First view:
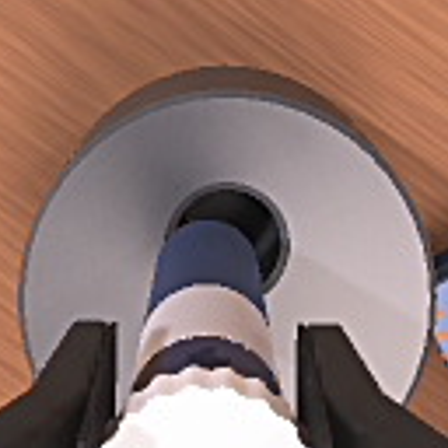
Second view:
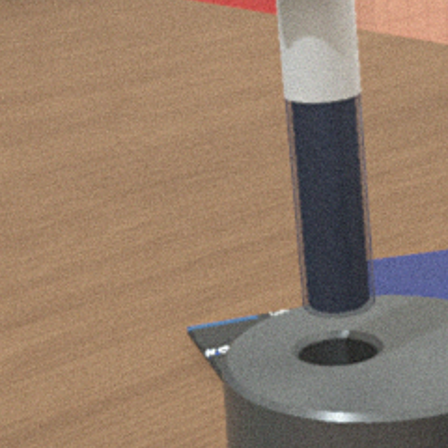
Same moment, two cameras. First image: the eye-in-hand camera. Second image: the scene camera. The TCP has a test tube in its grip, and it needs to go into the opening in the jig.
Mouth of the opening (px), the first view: [227, 244]
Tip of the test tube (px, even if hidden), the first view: [207, 270]
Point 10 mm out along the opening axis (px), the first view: [228, 258]
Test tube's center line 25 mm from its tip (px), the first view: [206, 305]
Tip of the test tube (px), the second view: [339, 306]
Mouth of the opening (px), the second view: [337, 347]
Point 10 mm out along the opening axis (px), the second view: [336, 308]
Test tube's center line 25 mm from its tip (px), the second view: [331, 204]
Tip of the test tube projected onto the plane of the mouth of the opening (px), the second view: [341, 353]
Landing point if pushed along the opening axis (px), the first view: [207, 254]
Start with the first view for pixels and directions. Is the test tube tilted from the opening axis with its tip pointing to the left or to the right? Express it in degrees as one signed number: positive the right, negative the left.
-0.1
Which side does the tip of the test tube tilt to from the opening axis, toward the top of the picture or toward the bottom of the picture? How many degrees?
Down, 2.0°
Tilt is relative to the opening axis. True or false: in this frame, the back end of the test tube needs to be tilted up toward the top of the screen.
False
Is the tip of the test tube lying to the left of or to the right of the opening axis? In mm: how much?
Left, 3.5 mm
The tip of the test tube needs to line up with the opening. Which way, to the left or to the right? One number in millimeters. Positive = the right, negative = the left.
3.5
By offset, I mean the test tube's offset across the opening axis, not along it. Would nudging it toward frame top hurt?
No
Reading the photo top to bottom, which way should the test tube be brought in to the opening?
Toward the top
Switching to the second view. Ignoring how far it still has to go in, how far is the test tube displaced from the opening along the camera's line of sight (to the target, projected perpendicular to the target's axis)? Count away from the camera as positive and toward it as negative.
-3.7 mm
